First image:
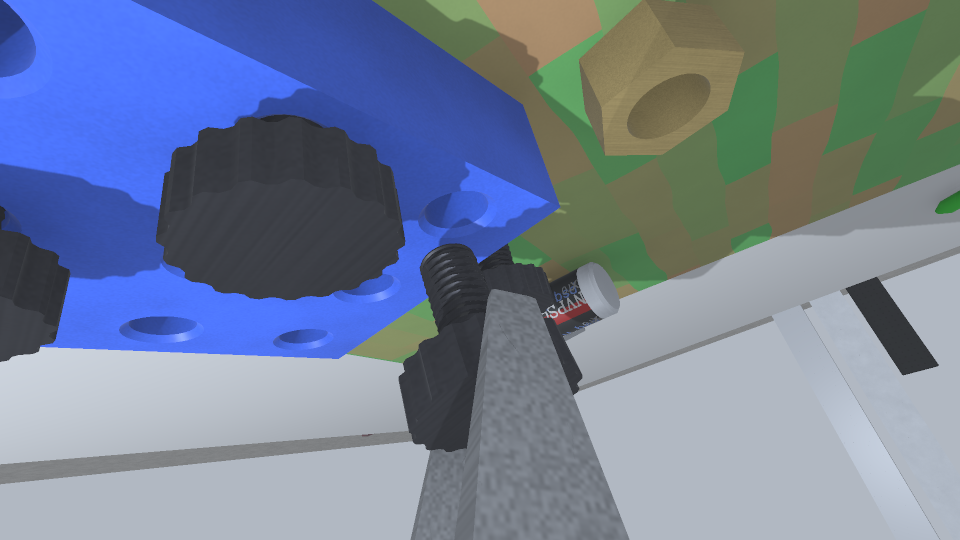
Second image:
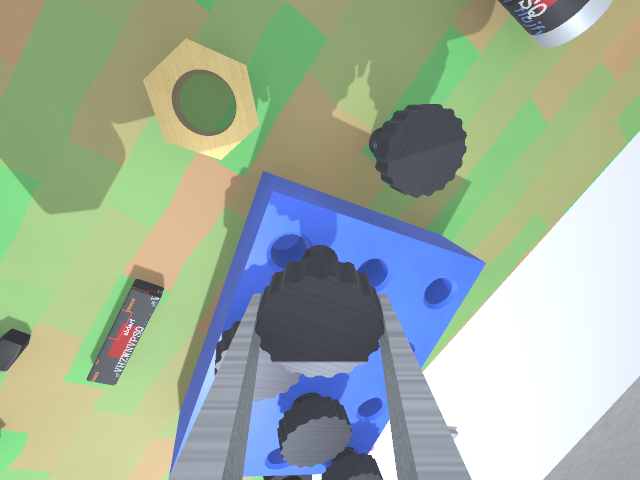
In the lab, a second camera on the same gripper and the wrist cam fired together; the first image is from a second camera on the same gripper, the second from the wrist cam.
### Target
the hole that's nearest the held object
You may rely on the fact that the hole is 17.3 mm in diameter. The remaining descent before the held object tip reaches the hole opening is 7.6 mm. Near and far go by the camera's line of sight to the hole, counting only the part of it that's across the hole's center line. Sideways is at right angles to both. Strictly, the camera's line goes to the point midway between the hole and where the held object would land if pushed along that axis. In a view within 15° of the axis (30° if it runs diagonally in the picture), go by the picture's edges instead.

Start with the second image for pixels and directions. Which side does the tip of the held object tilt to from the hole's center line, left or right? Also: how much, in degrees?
Right, 14°
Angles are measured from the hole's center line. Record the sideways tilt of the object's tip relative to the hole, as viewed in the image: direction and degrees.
Right, 14°
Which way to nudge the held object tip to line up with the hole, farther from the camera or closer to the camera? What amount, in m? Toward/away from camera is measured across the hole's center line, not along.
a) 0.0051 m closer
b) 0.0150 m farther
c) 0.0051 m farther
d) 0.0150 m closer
a
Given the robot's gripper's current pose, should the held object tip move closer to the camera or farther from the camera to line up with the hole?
Closer
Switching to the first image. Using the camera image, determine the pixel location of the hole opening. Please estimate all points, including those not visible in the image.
(458, 216)
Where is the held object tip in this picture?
(447, 262)
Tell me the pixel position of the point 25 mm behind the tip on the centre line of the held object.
(473, 336)
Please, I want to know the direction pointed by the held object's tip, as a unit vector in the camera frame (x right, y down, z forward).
[-0.30, -0.71, 0.64]
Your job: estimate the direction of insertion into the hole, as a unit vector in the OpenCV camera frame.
[-0.22, -0.87, 0.45]
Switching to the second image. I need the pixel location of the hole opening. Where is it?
(290, 253)
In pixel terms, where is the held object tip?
(319, 260)
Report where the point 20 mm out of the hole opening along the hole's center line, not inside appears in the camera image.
(299, 276)
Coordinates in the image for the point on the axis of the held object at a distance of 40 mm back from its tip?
(319, 321)
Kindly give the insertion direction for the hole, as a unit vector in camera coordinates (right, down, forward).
[-0.26, -0.39, 0.88]
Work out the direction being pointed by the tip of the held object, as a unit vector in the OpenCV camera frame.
[0.00, -0.41, 0.91]
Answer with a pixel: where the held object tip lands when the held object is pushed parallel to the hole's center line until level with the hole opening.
(315, 252)
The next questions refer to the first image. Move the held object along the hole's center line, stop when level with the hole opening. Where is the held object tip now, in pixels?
(442, 239)
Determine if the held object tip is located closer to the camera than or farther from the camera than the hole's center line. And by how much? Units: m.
Farther, 0.0099 m
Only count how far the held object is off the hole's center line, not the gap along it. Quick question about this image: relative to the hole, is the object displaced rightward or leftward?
It's displaced leftward.
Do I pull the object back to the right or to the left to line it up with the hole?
right
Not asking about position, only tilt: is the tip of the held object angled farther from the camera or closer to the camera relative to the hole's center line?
Farther
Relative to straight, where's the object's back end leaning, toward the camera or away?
It's leaning toward the camera.
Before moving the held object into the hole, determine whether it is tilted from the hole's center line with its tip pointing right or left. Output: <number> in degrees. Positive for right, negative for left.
-6
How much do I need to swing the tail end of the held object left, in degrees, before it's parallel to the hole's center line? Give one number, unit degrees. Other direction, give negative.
6
